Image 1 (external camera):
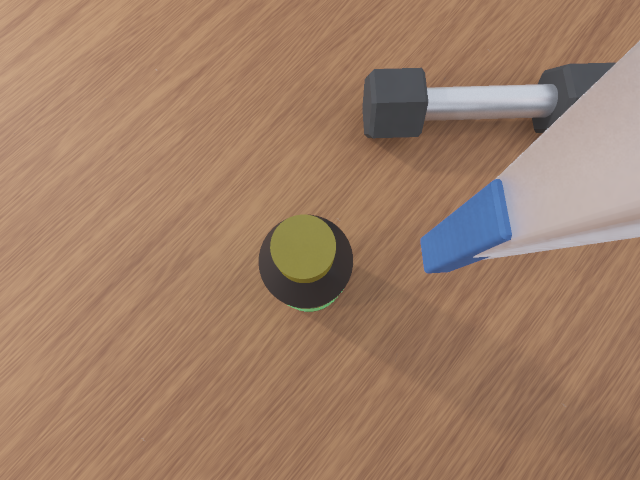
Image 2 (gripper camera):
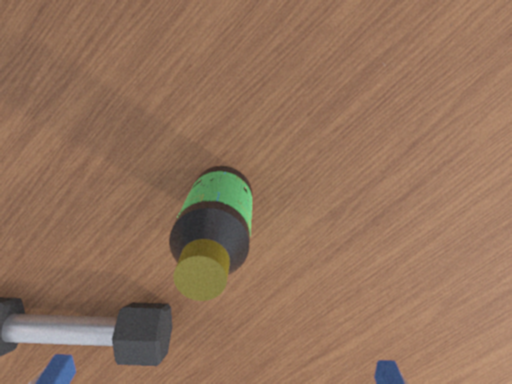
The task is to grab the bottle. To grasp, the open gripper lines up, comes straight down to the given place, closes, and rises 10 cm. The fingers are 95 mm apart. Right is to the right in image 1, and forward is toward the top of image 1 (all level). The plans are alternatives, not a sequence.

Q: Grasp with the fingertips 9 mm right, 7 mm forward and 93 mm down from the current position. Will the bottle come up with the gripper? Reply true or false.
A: false

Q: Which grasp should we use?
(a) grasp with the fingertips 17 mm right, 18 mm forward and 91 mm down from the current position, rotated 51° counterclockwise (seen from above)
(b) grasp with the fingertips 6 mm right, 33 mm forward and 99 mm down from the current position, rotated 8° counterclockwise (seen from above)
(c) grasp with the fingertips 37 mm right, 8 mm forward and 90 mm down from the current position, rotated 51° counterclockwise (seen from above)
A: (a)

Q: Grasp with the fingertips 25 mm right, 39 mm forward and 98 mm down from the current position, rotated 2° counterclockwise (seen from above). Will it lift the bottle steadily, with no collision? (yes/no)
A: no

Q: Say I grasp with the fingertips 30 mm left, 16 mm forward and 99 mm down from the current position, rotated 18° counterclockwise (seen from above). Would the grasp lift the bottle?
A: No.

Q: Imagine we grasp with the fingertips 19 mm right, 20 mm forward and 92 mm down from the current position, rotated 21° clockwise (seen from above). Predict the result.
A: It's held firmly, and lifts cleanly.

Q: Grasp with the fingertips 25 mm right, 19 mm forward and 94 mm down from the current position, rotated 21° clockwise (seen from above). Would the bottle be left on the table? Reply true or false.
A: false

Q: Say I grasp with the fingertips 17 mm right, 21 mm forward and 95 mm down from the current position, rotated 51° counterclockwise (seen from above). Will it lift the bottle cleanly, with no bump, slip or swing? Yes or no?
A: Yes

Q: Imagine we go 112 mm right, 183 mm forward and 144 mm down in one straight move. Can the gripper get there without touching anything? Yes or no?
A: Yes

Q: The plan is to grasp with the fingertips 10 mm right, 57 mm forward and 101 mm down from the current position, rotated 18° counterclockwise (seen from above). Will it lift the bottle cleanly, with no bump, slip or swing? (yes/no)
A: no

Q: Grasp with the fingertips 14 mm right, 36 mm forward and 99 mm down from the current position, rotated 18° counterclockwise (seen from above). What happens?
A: It slips out of the fingers as they lift.
